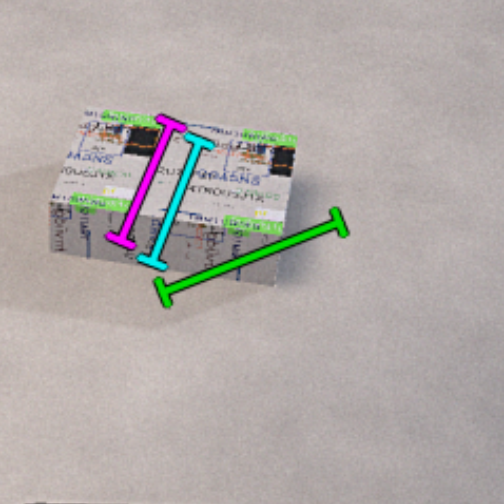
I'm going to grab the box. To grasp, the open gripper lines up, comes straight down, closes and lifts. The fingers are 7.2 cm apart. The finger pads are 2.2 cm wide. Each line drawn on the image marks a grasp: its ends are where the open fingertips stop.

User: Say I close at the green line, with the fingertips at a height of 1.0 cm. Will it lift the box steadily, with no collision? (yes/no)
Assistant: no
